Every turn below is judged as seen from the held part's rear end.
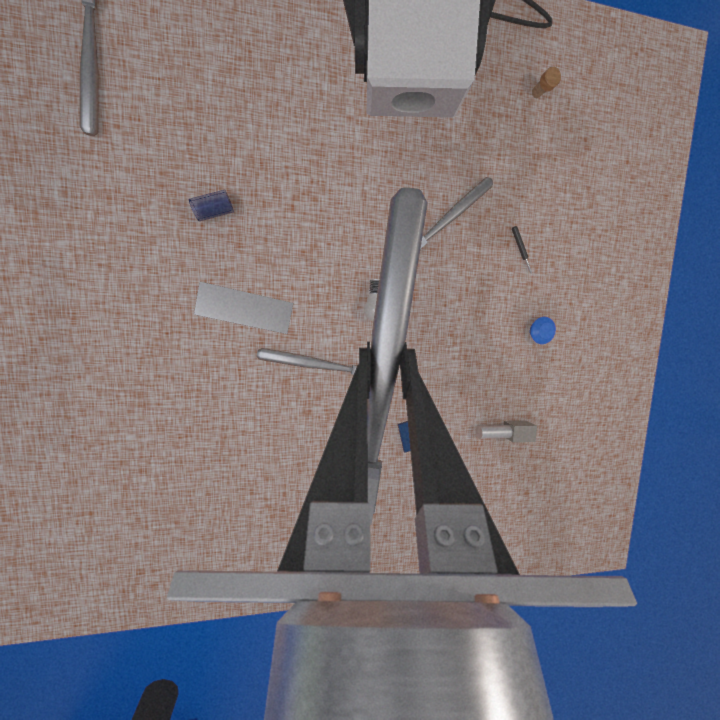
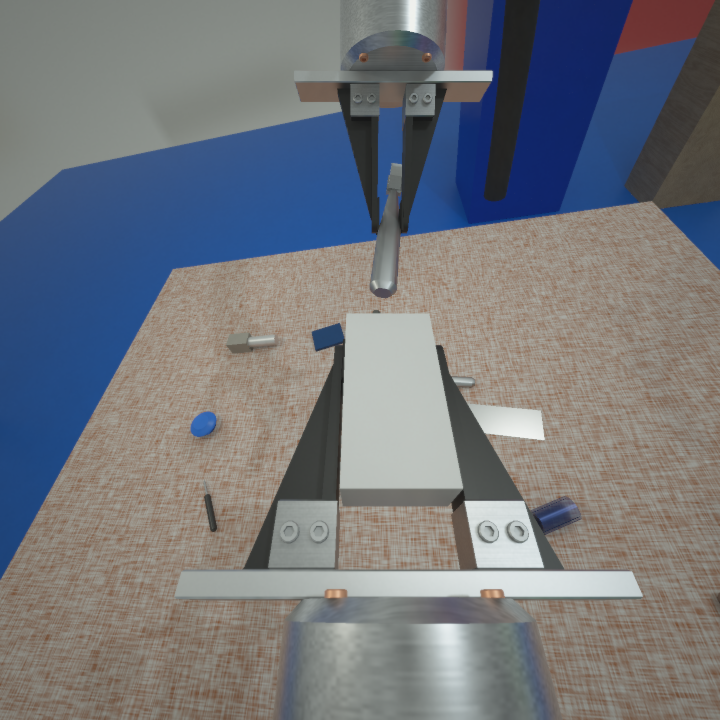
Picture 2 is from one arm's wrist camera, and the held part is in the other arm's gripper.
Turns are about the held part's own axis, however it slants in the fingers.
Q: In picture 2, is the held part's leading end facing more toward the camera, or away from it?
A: Toward
